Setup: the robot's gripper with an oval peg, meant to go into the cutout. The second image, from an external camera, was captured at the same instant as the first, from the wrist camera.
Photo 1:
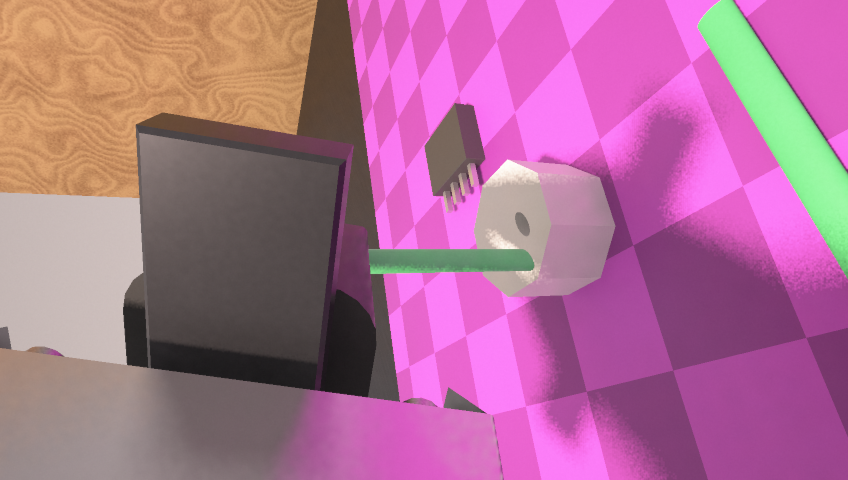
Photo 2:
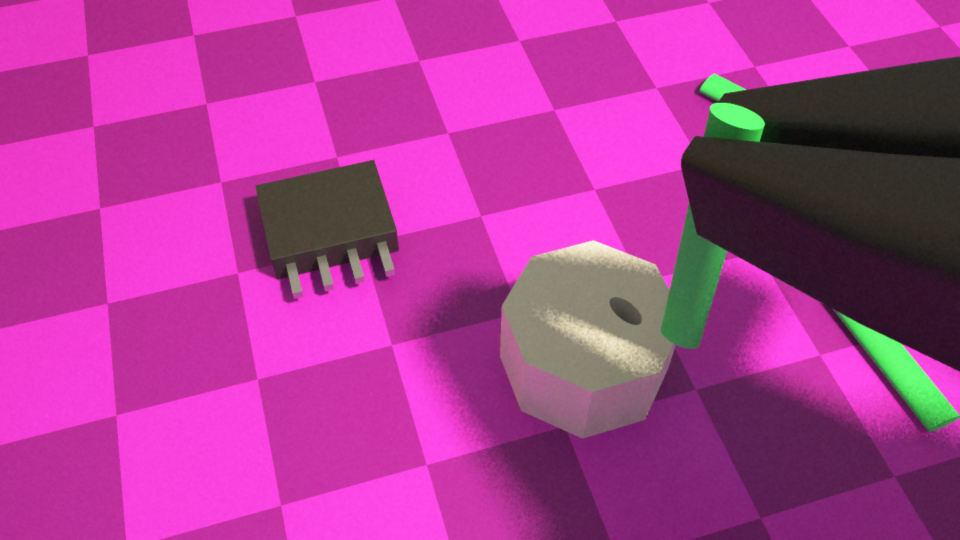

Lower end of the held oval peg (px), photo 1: (525, 259)
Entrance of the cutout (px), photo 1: (522, 223)
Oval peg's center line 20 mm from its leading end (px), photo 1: (456, 260)
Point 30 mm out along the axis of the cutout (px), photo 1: (427, 221)
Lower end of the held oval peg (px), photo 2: (680, 336)
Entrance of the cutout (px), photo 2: (625, 310)
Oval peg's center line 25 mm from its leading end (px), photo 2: (698, 267)
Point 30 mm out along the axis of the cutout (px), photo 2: (645, 226)
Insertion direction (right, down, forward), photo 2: [0.00, 0.59, 0.81]
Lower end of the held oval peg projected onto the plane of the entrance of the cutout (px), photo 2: (674, 352)
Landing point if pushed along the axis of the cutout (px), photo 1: (545, 259)

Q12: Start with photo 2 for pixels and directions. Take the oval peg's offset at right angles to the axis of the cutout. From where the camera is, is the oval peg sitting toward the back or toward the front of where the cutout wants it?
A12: front

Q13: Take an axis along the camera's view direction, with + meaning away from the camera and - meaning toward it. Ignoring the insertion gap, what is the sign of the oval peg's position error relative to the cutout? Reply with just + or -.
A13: -

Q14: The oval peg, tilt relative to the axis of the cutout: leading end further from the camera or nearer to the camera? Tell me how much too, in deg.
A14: 1 degree further

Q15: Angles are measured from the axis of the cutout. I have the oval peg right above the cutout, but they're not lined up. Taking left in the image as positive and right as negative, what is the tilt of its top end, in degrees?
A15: 2°

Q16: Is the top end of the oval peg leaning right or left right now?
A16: Left

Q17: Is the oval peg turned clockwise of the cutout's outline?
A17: No.
